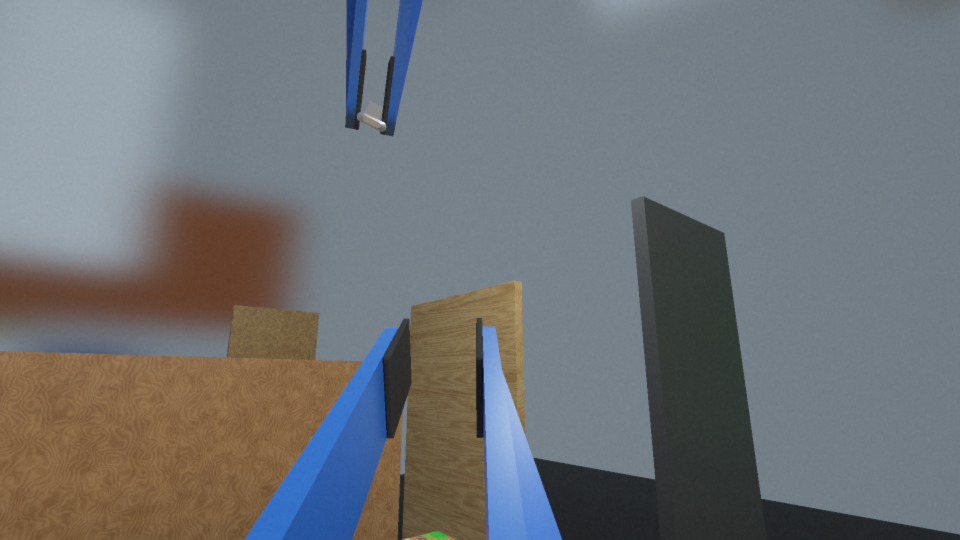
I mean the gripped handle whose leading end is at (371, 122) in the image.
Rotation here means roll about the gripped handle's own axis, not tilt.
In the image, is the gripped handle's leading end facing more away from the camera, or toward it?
toward

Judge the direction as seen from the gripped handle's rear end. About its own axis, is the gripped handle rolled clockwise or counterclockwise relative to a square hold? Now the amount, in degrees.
counterclockwise, 15°
